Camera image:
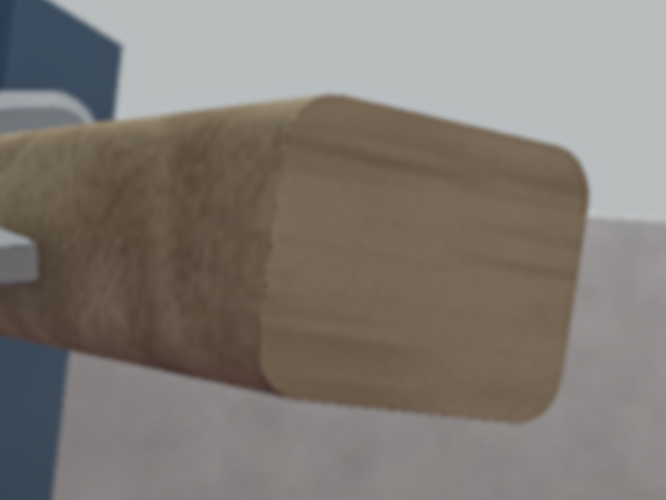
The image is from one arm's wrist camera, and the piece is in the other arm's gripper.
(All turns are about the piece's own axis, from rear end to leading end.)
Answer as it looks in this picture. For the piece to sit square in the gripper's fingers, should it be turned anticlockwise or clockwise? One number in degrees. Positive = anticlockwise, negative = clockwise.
12.1
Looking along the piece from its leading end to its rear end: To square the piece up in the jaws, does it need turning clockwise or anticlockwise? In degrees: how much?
Anticlockwise, 12.1 deg
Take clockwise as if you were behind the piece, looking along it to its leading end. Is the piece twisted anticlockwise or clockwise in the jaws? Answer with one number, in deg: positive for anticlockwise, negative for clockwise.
12.1
